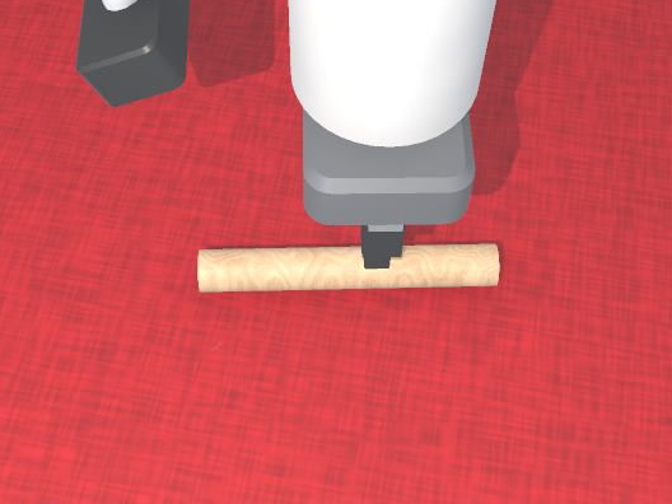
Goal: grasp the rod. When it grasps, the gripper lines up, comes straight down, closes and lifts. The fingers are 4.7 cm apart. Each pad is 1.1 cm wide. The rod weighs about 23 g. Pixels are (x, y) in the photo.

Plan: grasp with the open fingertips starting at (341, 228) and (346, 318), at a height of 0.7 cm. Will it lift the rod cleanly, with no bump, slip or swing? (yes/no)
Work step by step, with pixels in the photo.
Way in: clear.
The fingers overlap it by 1.2 cm from their tips.
Width at the pads: 1.8 cm
Once gripped, the pads press on it head-on.
Weight: about 23 g
Center of mass: (348, 267), 0.2 cm horizontally from the middle of where it's gripped
The pads can hold that.
Answer: yes
